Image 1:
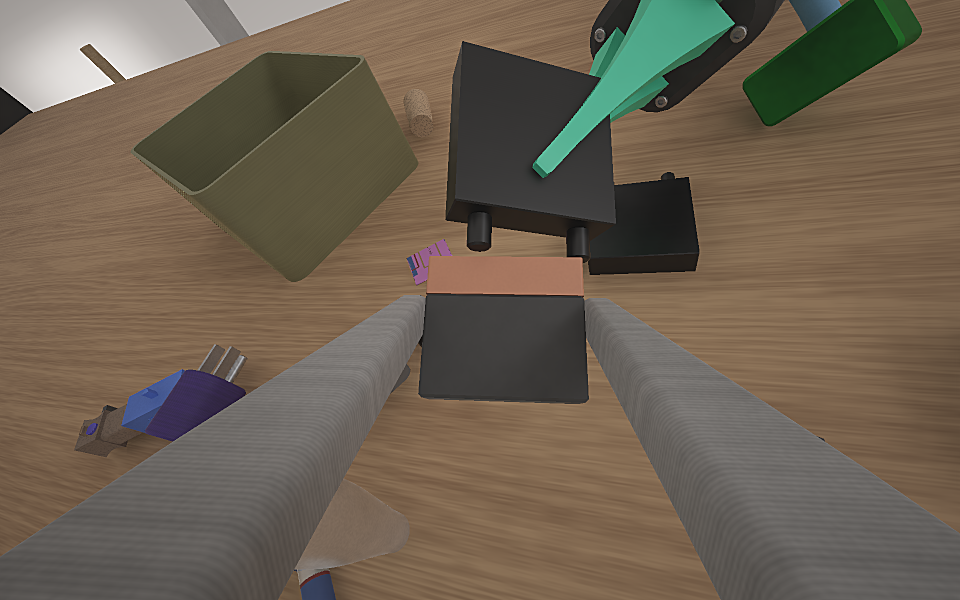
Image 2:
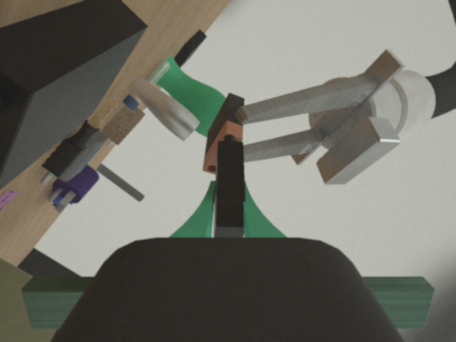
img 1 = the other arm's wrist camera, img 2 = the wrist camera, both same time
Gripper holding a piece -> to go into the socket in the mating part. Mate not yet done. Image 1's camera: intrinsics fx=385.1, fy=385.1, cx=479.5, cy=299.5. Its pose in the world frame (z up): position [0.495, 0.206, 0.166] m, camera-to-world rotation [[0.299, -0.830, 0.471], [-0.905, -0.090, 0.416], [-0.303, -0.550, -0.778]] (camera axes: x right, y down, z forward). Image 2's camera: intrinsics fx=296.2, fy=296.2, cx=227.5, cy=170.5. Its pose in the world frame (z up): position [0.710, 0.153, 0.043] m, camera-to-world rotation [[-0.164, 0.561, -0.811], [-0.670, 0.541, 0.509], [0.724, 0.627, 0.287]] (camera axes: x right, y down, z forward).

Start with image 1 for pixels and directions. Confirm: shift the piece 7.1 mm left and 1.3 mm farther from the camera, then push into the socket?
Not yet. Swing the piece's back end 4° farther from the camera, pivoting on its leading end. Twist it 19° clockwise, as seen from its back end. Then make that move, and slide it straight in.
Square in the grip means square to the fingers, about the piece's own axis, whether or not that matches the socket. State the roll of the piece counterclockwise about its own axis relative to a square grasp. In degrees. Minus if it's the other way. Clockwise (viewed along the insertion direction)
-4
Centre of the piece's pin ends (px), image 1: (530, 254)
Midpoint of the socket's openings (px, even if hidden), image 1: (504, 264)
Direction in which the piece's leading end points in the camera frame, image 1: [-0.03, 0.97, -0.22]
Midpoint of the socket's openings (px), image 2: (221, 156)
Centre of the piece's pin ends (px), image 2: (227, 153)
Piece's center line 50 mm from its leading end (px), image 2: (227, 231)
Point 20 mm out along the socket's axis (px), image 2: (218, 182)
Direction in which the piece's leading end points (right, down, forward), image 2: [0.00, -0.82, 0.57]
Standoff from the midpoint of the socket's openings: 2.4 mm
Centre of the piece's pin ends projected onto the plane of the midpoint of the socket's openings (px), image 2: (227, 150)
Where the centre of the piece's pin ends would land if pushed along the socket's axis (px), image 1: (530, 262)
